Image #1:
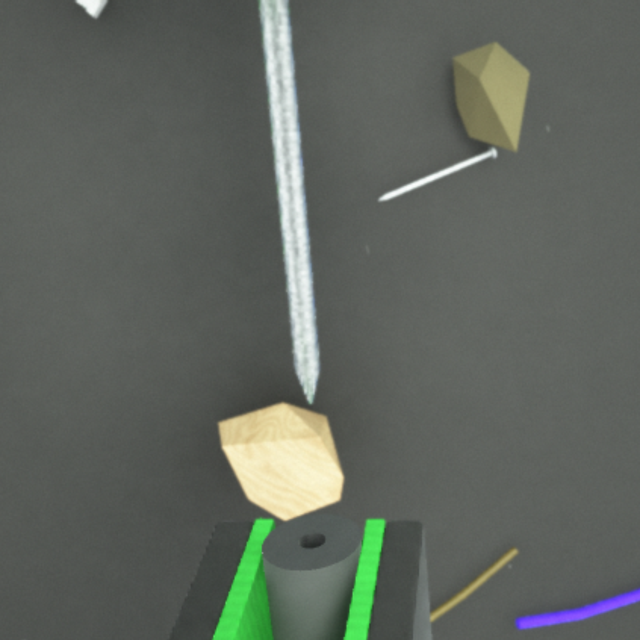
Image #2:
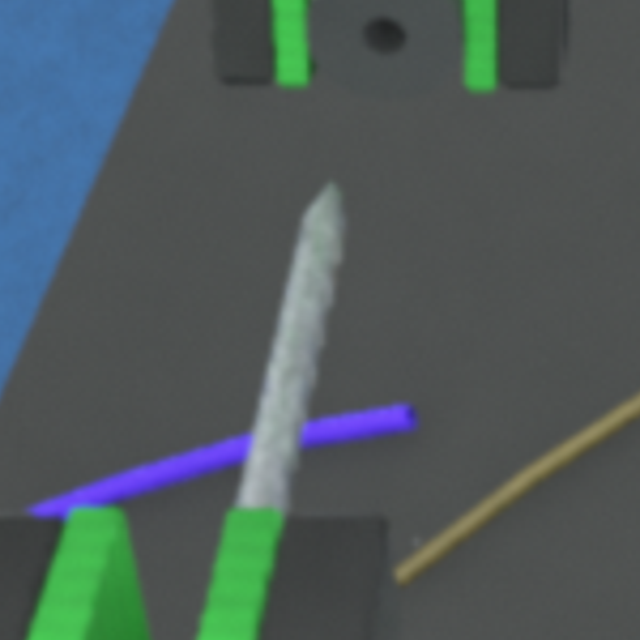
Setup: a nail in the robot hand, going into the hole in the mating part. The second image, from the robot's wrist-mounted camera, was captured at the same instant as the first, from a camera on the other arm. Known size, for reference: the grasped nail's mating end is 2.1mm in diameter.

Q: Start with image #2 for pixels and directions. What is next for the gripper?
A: Shift the nail 1.0 mm right. Then slide it straight in.
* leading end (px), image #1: [310, 403]
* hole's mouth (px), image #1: [312, 540]
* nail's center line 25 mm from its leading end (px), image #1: [281, 86]
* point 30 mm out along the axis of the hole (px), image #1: [279, 208]
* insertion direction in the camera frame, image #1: [0.00, 0.94, 0.34]
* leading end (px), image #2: [333, 184]
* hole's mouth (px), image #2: [384, 36]
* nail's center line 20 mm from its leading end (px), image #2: [269, 472]
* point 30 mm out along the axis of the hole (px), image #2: [306, 411]
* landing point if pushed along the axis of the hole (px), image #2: [366, 35]
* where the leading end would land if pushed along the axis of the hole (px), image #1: [323, 540]
